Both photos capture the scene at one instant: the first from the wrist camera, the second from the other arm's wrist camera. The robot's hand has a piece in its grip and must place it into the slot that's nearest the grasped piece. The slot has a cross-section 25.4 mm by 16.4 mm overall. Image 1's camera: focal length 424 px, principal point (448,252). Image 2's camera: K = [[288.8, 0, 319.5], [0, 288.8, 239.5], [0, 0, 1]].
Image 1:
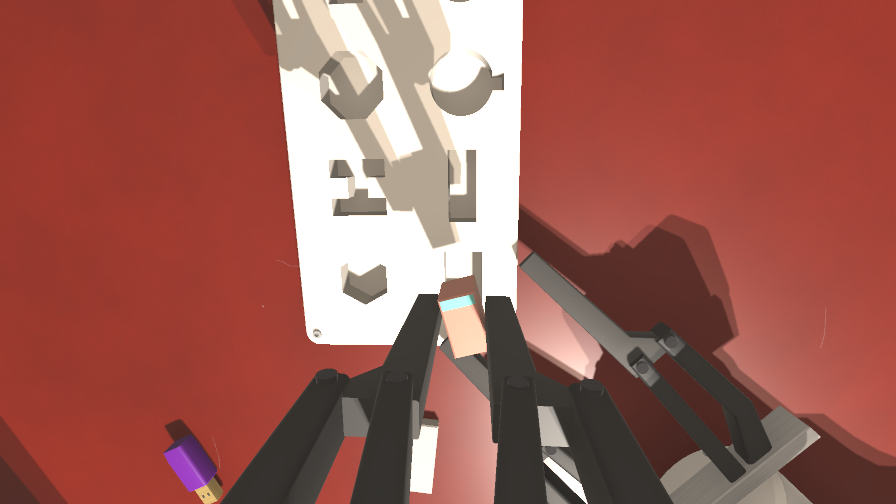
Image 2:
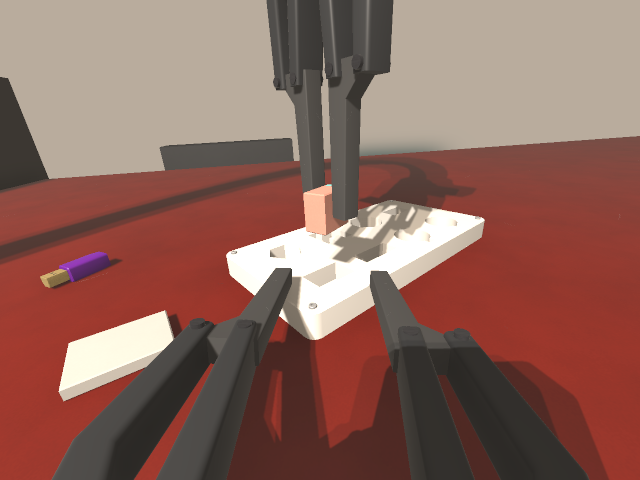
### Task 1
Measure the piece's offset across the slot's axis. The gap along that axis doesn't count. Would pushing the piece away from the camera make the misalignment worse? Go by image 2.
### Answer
No
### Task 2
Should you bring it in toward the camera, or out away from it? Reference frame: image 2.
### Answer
Out away from it
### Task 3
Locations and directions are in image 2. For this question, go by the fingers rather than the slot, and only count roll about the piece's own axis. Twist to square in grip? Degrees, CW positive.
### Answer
+16.2°
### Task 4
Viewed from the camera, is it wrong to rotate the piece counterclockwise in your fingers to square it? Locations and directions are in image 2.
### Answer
Yes
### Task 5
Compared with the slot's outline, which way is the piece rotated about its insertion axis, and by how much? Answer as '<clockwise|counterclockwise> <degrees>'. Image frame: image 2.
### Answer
counterclockwise 14.6
